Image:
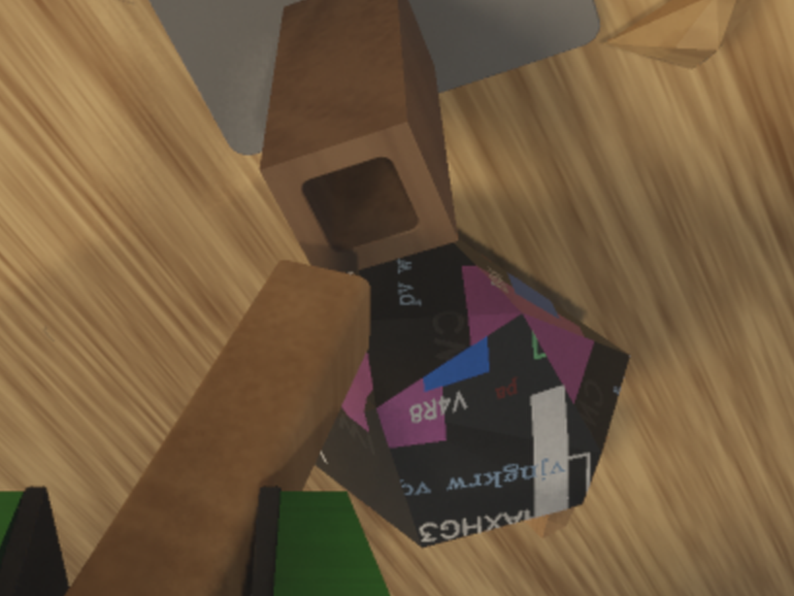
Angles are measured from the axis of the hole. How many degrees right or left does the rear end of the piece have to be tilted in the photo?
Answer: 19° right.
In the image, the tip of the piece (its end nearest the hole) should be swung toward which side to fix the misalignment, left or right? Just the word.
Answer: left
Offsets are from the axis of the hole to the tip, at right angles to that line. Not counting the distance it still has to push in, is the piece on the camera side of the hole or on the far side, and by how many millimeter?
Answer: On the far side, 6.9 mm.
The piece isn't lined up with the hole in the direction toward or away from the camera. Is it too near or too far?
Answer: Too far
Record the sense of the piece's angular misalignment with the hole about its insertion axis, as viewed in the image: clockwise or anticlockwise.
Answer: clockwise
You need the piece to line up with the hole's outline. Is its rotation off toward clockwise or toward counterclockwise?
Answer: It's off toward clockwise.
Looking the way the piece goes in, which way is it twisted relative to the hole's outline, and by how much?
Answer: Clockwise, 22°
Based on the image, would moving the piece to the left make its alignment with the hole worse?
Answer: Yes
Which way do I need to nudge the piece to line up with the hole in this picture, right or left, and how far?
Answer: Right, 4.3 mm
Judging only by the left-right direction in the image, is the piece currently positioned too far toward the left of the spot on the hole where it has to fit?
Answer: Yes
